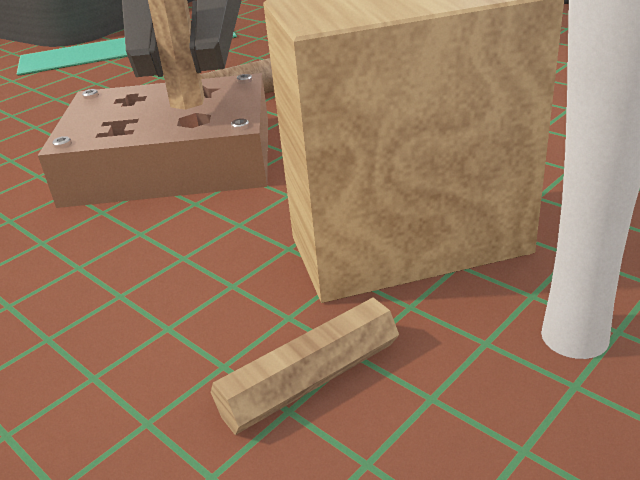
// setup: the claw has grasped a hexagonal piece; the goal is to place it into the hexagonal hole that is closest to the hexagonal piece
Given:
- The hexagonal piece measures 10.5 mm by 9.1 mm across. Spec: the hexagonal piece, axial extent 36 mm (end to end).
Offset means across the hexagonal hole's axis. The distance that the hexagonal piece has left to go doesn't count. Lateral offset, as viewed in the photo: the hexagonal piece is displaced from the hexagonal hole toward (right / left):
Left
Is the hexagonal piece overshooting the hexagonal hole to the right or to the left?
left
